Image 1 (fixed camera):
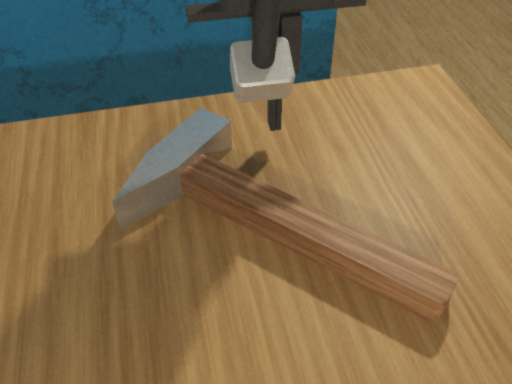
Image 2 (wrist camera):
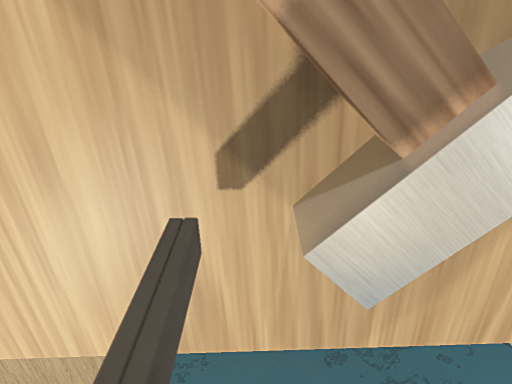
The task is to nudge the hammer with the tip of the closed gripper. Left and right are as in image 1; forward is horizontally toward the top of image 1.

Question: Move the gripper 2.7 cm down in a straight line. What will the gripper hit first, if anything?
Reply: The table
